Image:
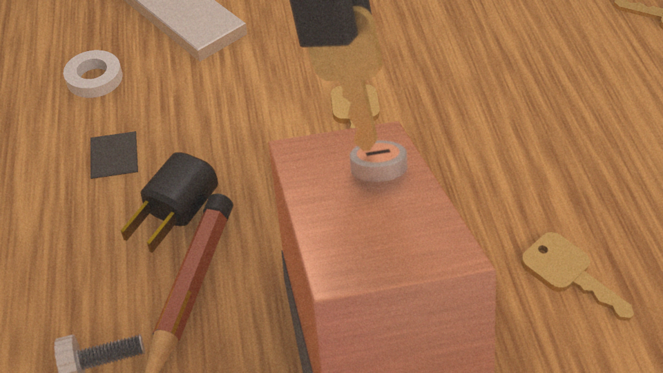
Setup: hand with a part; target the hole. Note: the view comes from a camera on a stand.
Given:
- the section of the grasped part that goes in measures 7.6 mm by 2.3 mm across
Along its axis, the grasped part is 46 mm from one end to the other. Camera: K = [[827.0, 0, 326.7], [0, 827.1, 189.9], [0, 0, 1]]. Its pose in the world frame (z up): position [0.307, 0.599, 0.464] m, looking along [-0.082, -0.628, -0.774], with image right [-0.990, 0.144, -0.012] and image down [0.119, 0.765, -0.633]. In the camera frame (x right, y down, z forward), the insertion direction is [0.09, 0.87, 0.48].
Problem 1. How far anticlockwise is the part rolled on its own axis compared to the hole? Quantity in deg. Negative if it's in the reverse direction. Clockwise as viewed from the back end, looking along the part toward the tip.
-34

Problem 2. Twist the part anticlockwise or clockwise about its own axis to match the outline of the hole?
anticlockwise

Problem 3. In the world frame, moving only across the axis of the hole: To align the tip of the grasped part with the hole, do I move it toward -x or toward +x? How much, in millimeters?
-x, 3.2 mm

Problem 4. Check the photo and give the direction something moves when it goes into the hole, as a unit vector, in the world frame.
[-0.02, 0.38, -0.93]

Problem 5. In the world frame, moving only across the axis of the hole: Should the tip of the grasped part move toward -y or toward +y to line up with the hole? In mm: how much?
-y, 0.1 mm

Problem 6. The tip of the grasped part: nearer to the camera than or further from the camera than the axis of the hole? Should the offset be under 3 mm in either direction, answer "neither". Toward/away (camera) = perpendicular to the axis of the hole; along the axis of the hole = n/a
neither

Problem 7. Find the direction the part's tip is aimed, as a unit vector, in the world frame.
[-0.17, 0.37, -0.91]

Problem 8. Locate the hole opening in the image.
(378, 152)

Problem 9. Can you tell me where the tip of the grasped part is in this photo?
(367, 149)

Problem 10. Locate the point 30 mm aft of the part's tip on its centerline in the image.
(346, 61)

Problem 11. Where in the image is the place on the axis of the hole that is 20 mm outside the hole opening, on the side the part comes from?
(374, 94)

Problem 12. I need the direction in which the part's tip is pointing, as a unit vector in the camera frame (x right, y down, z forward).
[0.23, 0.84, 0.49]

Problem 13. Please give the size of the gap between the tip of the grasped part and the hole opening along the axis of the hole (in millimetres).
1.7 mm

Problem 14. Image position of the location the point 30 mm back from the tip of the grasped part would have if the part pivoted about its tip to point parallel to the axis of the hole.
(361, 58)
